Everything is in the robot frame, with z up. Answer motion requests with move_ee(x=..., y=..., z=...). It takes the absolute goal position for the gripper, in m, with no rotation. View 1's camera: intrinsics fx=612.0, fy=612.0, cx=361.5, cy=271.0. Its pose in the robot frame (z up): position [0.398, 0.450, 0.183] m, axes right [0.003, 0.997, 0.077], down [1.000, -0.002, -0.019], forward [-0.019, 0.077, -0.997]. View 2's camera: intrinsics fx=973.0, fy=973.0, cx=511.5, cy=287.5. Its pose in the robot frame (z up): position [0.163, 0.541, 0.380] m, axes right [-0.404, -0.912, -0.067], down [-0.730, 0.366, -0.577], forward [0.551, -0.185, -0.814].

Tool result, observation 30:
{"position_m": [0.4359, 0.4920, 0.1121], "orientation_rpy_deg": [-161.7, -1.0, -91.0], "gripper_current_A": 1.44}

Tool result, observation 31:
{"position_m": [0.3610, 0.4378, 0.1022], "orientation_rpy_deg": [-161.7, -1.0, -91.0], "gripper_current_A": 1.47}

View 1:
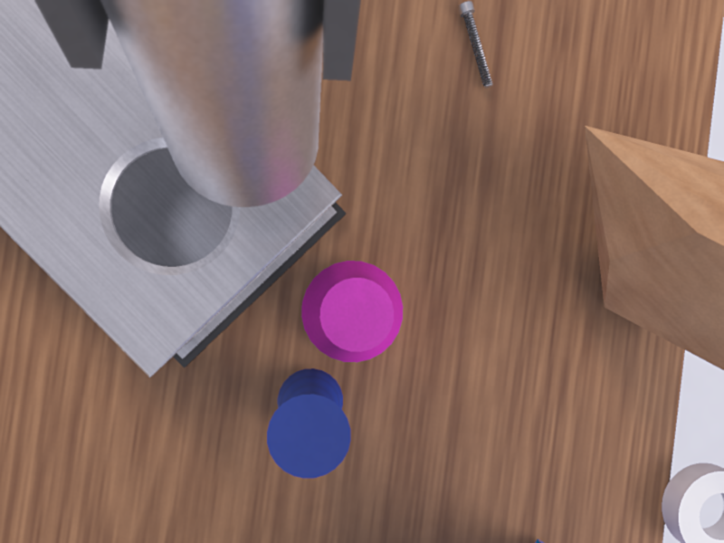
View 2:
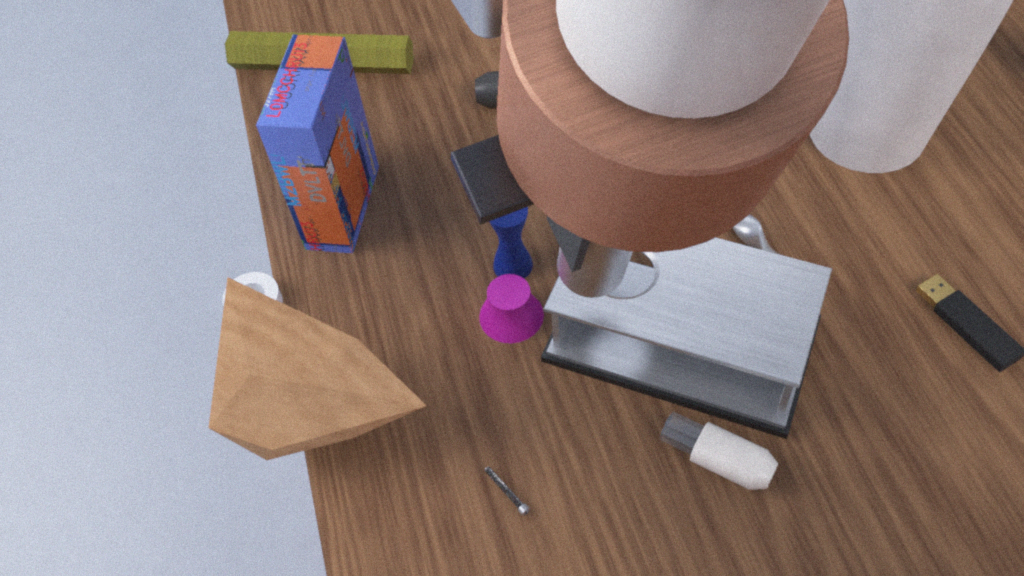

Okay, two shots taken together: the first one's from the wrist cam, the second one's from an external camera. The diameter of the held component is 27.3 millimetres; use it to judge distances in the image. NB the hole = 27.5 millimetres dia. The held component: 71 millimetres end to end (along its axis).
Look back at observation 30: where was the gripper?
[0.4359, 0.4920, 0.1121]
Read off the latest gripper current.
1.47 A
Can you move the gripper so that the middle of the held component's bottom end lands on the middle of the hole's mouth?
move_ee(x=0.3704, y=0.4180, z=0.0763)
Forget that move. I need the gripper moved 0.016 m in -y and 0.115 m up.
move_ee(x=0.3610, y=0.4218, z=0.2172)
